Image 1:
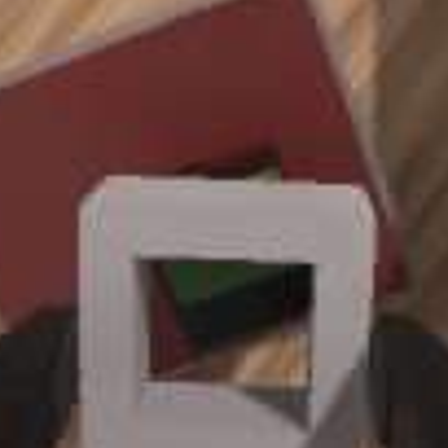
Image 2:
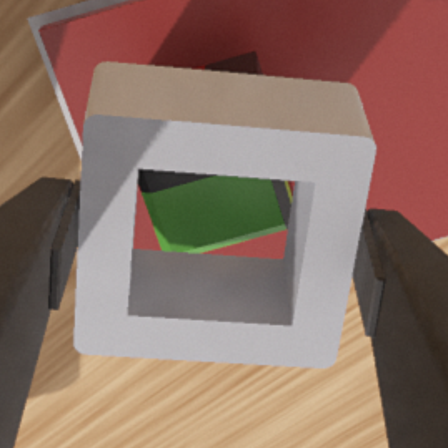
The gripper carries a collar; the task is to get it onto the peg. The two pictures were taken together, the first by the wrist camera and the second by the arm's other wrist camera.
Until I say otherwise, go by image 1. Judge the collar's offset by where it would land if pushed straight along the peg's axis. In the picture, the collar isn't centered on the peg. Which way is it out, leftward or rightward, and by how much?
Leftward, 1 mm
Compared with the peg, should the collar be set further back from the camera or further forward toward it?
Further forward
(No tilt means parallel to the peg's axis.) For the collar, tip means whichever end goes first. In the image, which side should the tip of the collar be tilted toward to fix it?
Left
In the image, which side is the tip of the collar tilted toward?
Right
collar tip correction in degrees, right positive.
-2
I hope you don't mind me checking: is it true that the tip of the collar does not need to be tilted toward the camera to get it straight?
No
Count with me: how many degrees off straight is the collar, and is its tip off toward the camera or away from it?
6 degrees, away from the camera.
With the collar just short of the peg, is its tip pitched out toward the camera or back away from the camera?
Back away from the camera
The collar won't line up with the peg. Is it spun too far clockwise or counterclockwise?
It's spun 23° too far clockwise.
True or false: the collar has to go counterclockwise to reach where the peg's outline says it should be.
True.
